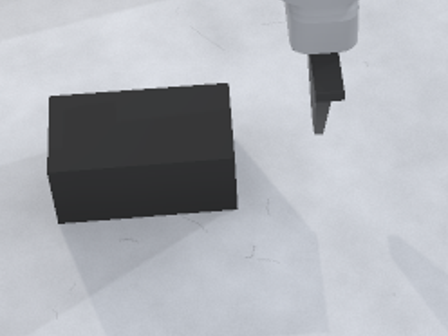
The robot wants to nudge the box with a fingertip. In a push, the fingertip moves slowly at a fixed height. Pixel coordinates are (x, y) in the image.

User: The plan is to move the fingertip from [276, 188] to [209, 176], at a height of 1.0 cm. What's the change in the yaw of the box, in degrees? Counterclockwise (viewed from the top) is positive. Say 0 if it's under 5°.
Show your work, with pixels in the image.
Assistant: In the image, it goes mostly left.
The center of mass is at [143, 153]. Projected to the push's height, it's at [145, 165].
The push's line passes through the center of mass.
Pushing left, through the center of mass, slides it with almost no turn.
Answer: 0
